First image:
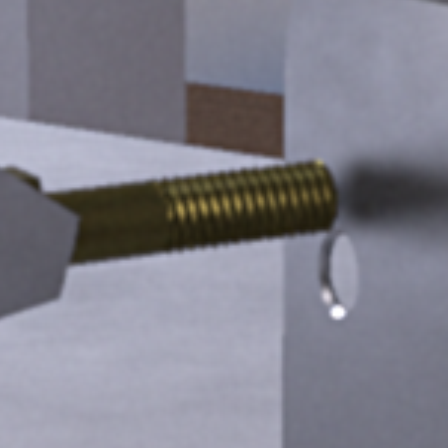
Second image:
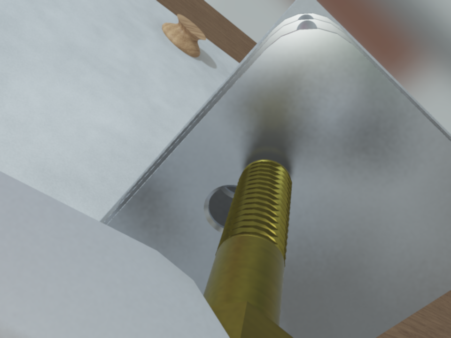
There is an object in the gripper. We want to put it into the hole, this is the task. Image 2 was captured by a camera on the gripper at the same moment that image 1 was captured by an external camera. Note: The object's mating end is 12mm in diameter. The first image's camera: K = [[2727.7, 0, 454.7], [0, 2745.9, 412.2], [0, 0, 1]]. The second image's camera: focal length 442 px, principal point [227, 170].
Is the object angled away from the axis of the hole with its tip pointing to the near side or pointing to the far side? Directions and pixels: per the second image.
Near side
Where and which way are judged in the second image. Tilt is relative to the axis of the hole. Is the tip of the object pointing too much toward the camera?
Yes
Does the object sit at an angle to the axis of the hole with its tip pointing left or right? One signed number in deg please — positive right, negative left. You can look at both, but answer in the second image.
1
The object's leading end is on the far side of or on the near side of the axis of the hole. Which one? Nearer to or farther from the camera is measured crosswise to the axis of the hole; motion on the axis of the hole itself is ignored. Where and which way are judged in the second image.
Near side
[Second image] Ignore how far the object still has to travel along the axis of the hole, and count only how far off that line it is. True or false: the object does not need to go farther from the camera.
False
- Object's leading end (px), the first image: [323, 196]
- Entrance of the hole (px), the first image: [338, 273]
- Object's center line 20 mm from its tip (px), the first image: [208, 210]
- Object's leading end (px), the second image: [265, 181]
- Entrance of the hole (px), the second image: [232, 210]
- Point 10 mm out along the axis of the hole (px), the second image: [226, 233]
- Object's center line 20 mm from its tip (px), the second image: [255, 232]
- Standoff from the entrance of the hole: 2.7 mm
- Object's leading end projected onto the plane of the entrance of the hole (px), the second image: [266, 176]
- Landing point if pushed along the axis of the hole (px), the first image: [338, 195]
